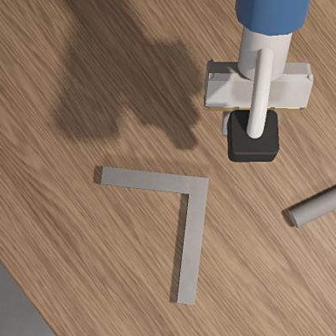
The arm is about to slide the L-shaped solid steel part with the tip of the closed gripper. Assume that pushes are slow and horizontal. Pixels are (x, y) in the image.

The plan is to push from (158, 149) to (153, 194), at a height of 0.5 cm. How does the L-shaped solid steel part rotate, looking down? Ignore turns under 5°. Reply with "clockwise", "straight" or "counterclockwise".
counterclockwise
